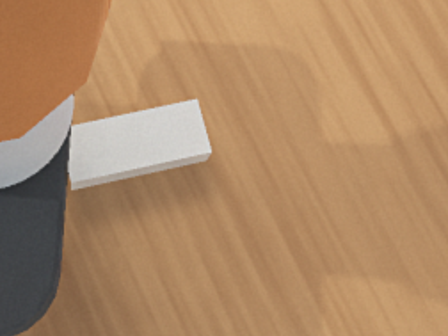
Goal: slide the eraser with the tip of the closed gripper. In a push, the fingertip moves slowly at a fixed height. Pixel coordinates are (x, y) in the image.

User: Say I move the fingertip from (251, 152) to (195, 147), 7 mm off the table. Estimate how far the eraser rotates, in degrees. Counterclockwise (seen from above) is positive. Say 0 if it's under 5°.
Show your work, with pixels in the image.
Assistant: In the image, it goes mostly left.
The center of mass is at (133, 144).
The push's line passes through the center of mass.
Pushing left, through the center of mass, slides it with almost no turn.
Answer: 0
